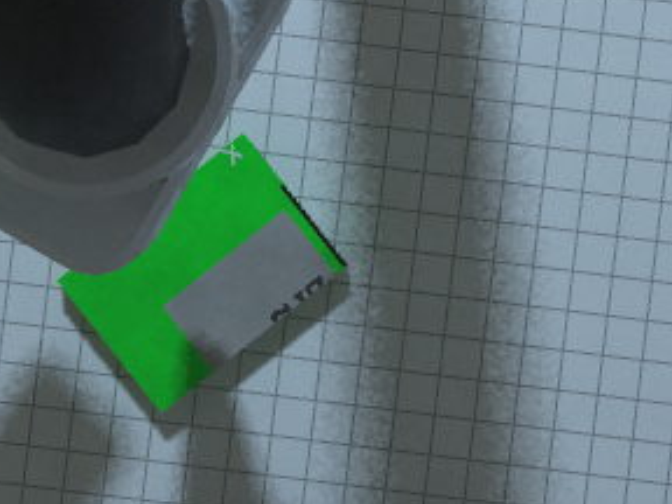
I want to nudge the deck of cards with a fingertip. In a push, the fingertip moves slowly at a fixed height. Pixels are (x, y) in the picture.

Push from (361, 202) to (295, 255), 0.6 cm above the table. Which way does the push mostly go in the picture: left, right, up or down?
left

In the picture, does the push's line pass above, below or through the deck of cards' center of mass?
Below it

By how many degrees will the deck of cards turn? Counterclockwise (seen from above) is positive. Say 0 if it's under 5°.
-6
